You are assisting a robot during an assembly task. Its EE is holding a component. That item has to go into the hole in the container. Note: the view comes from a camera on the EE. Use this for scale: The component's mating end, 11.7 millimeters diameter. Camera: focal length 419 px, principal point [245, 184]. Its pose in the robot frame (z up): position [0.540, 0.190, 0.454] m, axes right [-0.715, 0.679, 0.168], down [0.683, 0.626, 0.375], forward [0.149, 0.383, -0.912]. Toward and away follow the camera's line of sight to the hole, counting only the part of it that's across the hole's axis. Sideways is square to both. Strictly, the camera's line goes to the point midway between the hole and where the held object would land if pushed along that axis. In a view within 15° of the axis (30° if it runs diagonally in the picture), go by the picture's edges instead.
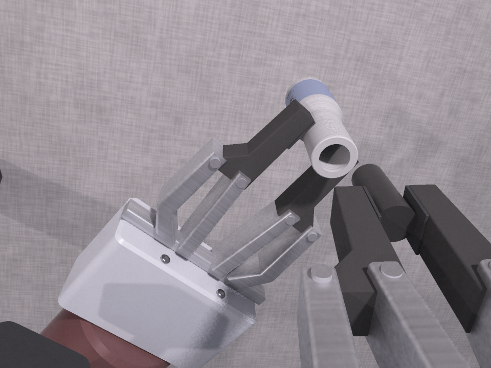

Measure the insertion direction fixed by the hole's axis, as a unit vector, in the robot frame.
[-0.20, 0.00, -0.98]

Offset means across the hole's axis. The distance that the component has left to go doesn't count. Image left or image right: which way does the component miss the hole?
Image right

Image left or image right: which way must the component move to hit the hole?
Image left

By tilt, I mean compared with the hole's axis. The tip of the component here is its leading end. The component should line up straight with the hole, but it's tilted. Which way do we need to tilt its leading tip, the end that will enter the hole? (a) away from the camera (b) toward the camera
b

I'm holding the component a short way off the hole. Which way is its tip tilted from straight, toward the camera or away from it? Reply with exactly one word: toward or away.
away

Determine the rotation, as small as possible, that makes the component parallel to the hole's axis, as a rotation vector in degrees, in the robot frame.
[-2, 1, 0]

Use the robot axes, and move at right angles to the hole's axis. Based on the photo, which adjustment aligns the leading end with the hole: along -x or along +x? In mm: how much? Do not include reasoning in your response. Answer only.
+x, 7 mm

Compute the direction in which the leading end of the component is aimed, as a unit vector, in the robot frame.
[-0.18, 0.03, -0.98]

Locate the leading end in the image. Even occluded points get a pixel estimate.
[367, 178]

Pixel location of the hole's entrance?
[334, 158]

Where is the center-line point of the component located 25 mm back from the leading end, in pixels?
[391, 217]

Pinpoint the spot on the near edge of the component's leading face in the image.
[361, 165]

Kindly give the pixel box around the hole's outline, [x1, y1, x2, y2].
[319, 144, 350, 172]

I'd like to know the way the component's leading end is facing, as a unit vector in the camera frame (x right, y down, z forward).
[-0.02, -0.47, 0.88]

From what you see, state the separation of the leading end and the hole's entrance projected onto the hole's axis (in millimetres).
22 mm

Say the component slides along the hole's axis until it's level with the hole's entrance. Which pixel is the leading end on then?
[352, 150]
